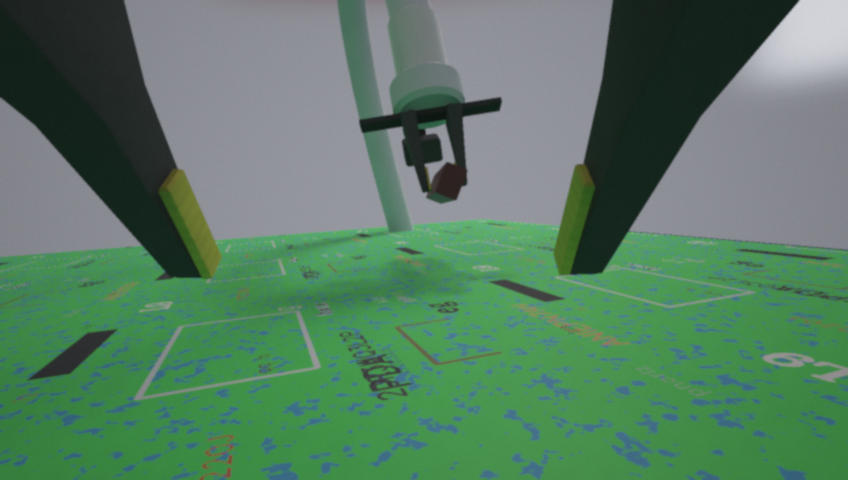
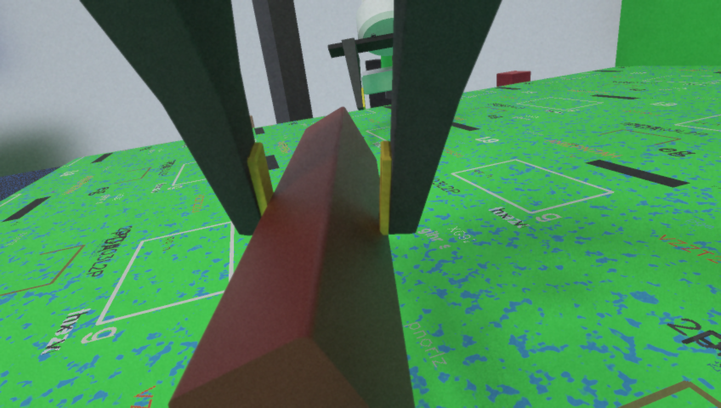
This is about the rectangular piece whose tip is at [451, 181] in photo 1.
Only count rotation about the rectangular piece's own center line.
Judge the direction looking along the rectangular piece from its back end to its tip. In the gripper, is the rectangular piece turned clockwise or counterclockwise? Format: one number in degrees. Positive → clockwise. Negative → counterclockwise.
-30
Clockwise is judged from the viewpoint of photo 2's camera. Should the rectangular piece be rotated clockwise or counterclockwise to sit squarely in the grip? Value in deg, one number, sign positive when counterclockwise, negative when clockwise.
-30
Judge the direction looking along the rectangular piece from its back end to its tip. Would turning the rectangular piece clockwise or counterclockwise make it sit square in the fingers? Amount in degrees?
clockwise, 30°
